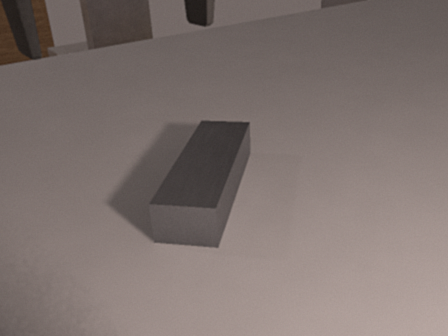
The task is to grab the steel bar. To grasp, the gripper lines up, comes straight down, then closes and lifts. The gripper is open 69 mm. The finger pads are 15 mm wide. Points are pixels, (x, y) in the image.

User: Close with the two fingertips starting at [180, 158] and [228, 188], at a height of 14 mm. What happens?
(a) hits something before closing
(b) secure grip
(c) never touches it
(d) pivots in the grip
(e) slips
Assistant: a
